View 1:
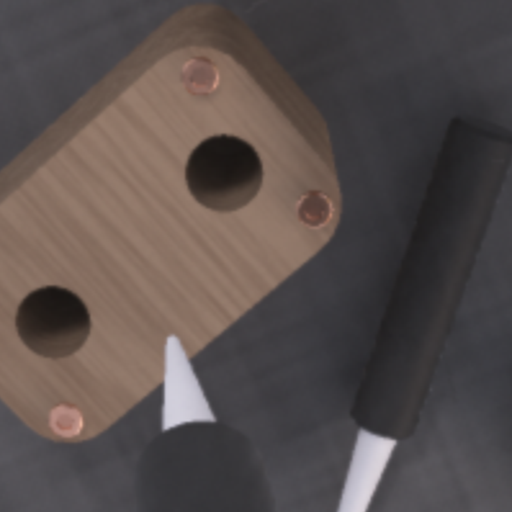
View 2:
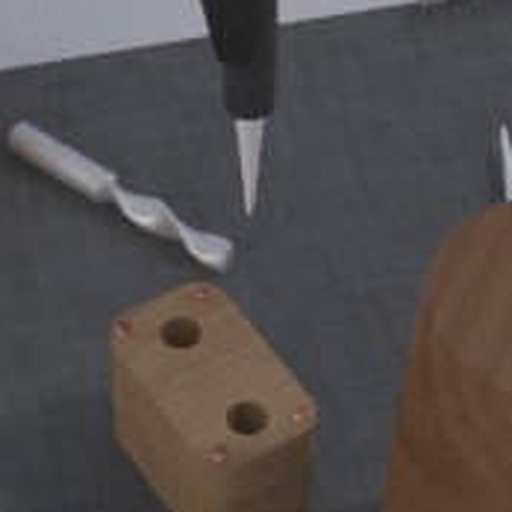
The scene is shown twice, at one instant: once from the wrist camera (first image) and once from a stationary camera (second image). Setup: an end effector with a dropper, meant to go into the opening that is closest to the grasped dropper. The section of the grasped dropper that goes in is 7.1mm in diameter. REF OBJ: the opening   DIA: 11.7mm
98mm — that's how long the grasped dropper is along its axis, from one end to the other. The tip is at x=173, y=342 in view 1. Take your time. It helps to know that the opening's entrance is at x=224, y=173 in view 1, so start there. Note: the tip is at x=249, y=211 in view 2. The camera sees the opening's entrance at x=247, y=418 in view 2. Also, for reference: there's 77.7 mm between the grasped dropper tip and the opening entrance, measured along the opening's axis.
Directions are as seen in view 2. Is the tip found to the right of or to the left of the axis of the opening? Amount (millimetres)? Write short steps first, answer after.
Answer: Tip at x=249, y=211, opening at x=247, y=418
Gap along the axis ≈ 77.7 mm
Pushed straight in, it lands at x=244, y=403
Its miss has a component of 2.9 px to the left
Scale that way ≈ 3.64 px/mm
Offset = 2.9 / 3.64 = 0.8 mm
Answer: 0.8 mm left
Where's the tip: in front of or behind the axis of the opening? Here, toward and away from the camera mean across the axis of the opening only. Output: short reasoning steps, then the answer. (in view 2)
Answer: View 2: tip at x=249, y=211, opening at x=247, y=418
View 1: tip at x=173, y=342, opening at x=224, y=173
Let g be the gap along the axis, d the offset away from view 2's camera, and s the offset to the right in view 2
s ≈ -0.8 mm
In view 2 it looks 50.9 mm out along the axis: 0.61 g + 0.8 d = 50.9
In view 1 it looks -4.6 mm across the axis (right is positive): -0.98 d - 0.19 s = -4.6
Solving: g = 77.1 mm, d = 4.8 mm
Answer: Behind
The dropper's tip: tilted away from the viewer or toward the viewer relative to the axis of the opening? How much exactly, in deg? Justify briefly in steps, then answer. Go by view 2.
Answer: If it were straight, the dropper would be seen about 43° from end-on
It's seen about 37° from end-on
Its back end leans 43 - 37 = 6° toward the viewer, so its tip points away from the viewer
Answer: 6° away
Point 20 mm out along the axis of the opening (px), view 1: x=222, y=205
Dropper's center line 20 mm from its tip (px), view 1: x=184, y=402
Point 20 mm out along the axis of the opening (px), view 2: x=248, y=372
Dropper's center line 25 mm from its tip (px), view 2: x=249, y=146
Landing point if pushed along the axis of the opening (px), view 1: x=192, y=183
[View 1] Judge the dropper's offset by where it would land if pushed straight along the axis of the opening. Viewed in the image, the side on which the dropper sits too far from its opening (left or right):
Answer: Left
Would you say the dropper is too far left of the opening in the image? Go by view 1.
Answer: Yes
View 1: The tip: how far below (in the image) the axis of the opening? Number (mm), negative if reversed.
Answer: 1.5
